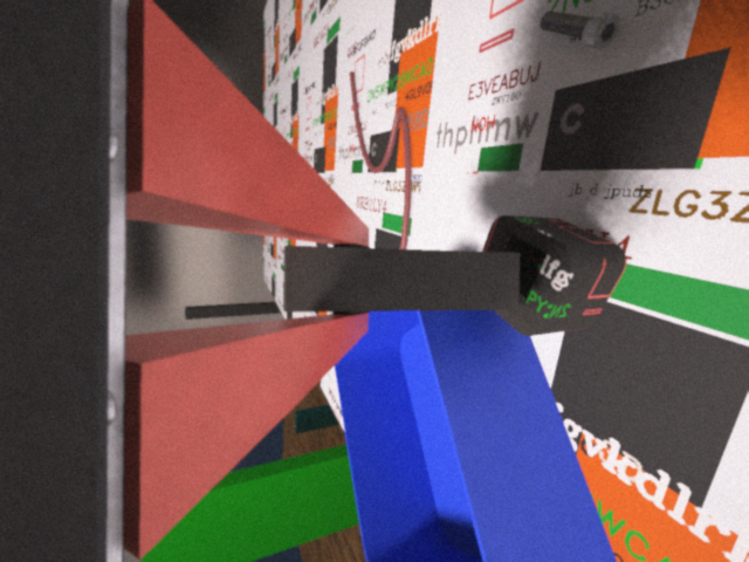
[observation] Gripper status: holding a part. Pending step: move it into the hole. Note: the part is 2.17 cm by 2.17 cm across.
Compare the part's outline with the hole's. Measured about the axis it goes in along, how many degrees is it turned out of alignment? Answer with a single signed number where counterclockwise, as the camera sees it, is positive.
+29.3 degrees

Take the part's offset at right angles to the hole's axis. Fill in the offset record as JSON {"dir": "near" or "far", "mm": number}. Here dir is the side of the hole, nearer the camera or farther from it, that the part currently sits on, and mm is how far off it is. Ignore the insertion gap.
{"dir": "near", "mm": 9.6}

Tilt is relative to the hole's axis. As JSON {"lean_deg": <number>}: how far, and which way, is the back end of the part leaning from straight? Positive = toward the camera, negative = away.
{"lean_deg": -11.5}

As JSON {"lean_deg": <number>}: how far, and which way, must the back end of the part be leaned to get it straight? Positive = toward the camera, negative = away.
{"lean_deg": 11.5}

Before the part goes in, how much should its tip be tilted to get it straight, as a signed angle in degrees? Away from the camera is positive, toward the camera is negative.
+11.5°

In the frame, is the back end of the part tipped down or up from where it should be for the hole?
up

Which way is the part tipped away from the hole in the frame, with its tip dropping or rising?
dropping

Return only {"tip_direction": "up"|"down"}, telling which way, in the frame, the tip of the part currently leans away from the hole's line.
{"tip_direction": "down"}

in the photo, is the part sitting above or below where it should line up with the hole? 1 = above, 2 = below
2

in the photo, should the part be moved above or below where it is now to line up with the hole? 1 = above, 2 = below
1
